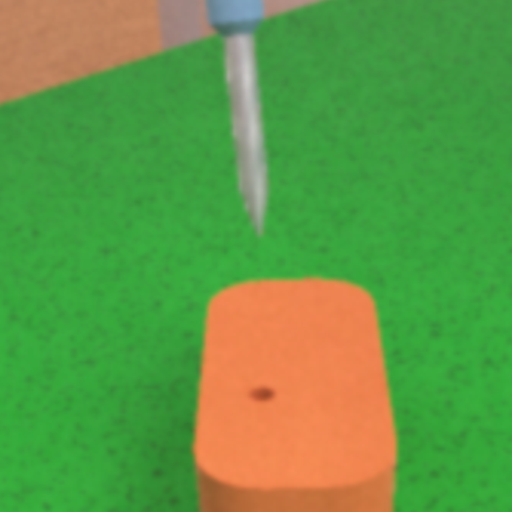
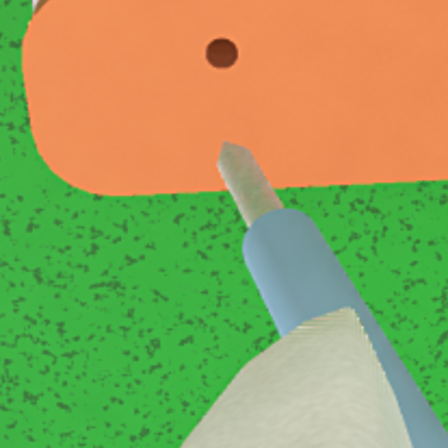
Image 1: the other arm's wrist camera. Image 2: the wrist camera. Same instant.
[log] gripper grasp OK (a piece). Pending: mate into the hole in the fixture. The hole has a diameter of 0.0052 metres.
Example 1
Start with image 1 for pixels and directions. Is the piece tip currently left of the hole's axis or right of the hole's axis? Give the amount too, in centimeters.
Right, 0.06 cm

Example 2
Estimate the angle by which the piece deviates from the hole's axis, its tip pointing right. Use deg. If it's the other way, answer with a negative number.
+4.1

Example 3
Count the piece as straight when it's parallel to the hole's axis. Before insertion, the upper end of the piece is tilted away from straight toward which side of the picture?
Left

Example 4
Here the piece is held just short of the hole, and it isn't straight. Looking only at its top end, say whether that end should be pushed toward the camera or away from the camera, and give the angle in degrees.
Toward the camera, 11.2°

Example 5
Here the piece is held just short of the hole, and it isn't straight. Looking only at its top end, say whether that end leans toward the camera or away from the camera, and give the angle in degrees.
Away from the camera, 11.2°
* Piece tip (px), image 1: (259, 235)
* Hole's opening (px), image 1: (261, 394)
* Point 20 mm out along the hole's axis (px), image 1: (258, 295)
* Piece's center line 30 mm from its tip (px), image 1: (238, 38)
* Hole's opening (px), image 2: (221, 53)
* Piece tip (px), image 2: (225, 143)
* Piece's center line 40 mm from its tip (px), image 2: (298, 275)
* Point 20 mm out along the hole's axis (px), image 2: (222, 106)
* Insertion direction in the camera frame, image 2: [-0.08, -0.50, 0.86]
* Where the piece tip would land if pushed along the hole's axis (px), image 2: (223, 56)
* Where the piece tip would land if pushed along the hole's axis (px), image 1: (264, 393)

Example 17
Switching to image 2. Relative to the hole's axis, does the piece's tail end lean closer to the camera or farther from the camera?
Closer

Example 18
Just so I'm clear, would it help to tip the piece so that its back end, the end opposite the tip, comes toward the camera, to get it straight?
No
